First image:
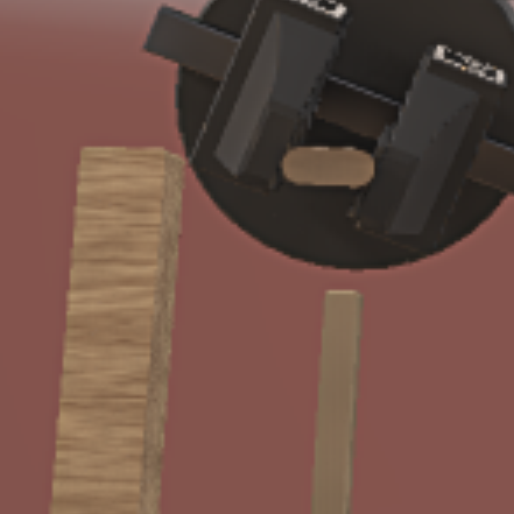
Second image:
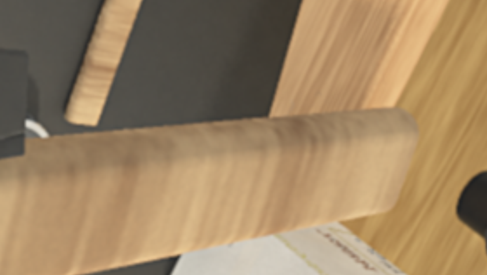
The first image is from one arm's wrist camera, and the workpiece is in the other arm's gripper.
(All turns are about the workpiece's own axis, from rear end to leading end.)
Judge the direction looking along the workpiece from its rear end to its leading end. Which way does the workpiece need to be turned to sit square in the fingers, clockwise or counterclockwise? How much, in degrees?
counterclockwise, 19°
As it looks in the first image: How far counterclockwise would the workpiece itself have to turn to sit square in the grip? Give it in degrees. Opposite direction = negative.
-19
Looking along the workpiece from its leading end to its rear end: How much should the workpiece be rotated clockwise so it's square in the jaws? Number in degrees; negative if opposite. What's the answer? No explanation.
19
